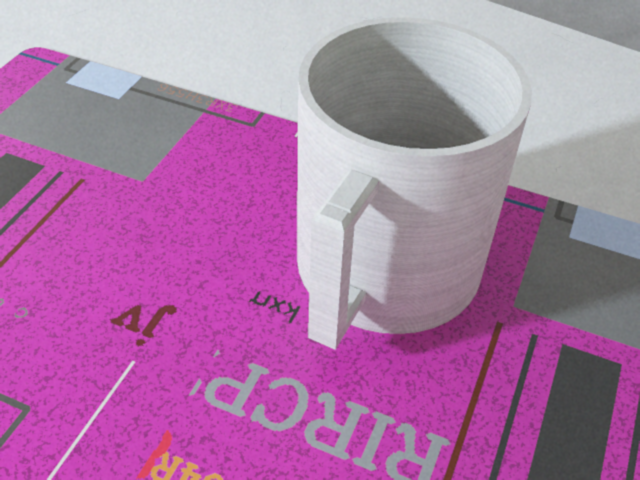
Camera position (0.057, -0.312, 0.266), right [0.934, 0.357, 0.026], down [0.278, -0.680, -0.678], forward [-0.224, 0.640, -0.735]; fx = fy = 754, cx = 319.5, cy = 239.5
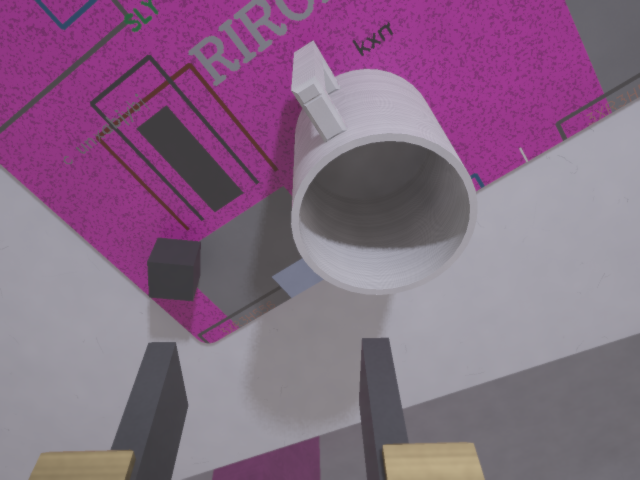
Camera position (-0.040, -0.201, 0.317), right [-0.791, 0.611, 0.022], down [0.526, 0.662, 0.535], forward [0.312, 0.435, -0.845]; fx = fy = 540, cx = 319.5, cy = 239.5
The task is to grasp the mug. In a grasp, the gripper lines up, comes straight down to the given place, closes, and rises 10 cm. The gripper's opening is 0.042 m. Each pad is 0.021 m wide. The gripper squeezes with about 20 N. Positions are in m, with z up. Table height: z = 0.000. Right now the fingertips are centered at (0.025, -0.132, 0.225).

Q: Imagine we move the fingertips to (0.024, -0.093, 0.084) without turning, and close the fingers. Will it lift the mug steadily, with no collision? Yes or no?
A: No
